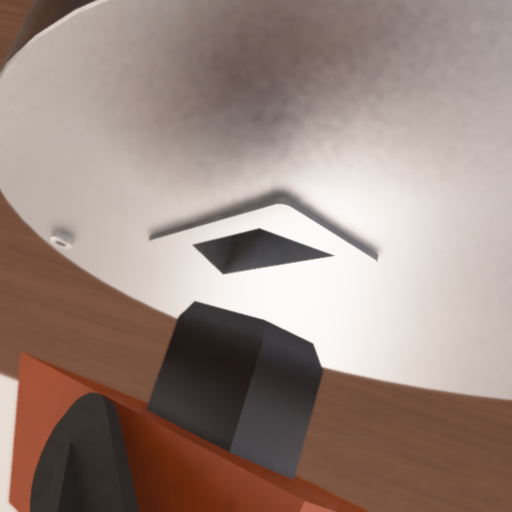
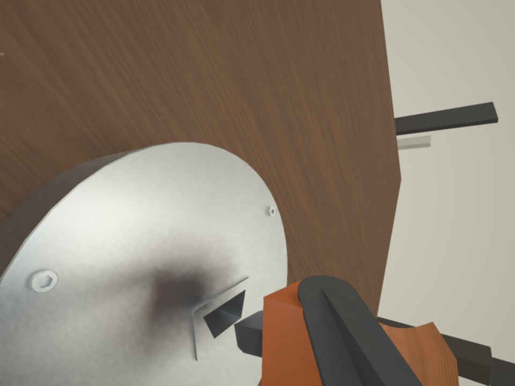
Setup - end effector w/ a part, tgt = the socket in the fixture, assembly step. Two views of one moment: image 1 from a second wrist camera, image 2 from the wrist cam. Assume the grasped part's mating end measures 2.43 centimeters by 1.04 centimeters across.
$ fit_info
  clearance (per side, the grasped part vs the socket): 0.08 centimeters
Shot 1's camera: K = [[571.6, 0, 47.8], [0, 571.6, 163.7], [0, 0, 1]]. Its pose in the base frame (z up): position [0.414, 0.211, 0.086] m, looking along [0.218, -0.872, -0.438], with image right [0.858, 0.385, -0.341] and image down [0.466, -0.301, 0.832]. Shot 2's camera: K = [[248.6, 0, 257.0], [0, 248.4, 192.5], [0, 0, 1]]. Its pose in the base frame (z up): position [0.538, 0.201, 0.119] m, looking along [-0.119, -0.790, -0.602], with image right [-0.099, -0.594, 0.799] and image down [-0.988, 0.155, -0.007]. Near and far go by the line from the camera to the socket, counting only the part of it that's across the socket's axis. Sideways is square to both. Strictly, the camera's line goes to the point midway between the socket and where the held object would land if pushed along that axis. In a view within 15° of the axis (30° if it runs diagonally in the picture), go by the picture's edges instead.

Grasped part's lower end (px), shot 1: (242, 318)
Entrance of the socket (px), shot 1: (248, 251)
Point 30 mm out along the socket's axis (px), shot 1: (212, 426)
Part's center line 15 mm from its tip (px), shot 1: (213, 409)
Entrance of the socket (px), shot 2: (227, 314)
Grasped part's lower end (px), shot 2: (246, 328)
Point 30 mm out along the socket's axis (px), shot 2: (287, 338)
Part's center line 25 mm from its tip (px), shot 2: (308, 341)
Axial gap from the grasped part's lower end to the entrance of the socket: 13 mm
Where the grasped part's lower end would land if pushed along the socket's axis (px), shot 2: (223, 319)
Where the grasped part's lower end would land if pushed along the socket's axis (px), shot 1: (256, 248)

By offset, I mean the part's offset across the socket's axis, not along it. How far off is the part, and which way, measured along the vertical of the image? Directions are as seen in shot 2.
2 mm toward the bottom

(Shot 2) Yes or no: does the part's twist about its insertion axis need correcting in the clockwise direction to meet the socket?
No

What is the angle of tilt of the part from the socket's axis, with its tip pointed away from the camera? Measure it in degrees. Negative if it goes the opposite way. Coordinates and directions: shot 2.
-7

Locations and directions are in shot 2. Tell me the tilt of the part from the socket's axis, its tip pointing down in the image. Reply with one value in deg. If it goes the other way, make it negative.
8

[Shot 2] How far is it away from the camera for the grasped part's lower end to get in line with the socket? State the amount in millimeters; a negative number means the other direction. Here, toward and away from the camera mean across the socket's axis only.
1

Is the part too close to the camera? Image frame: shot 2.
Yes.

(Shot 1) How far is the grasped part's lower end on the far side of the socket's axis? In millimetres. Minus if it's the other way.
-2

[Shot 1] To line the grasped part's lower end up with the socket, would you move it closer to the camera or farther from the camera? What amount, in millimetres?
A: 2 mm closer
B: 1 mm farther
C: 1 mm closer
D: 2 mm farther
D
